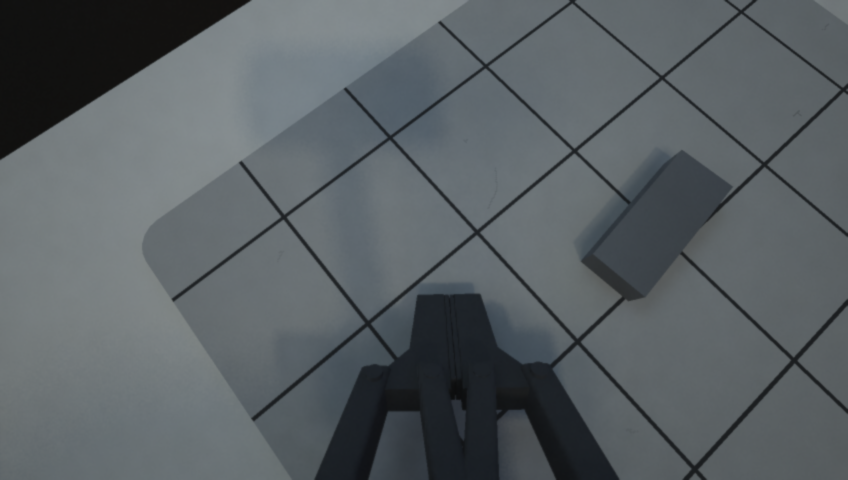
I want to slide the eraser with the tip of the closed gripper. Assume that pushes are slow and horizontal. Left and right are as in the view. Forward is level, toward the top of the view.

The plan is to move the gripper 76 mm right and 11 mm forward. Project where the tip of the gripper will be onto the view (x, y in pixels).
(668, 272)

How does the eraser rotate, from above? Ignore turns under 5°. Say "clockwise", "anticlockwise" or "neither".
anticlockwise
